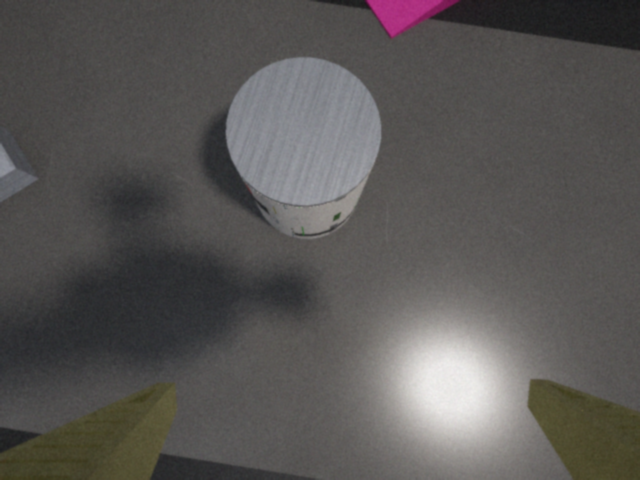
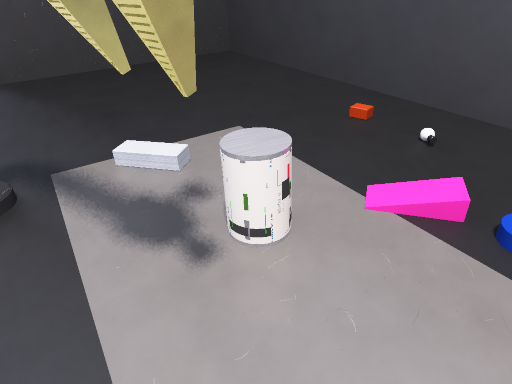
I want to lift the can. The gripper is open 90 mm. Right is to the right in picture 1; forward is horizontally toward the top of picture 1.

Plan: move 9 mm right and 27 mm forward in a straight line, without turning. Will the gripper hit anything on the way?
No
